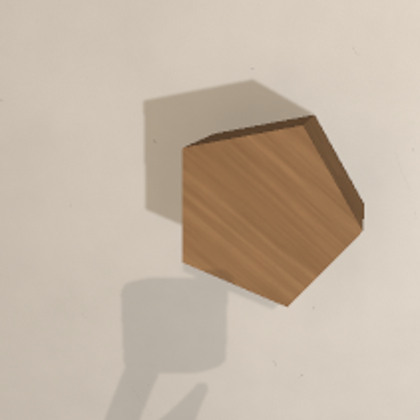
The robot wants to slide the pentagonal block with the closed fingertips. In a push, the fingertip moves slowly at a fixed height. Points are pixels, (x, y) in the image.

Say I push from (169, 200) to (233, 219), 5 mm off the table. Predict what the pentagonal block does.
It slides, and turns counterclockwise by about 15° (seen from above).
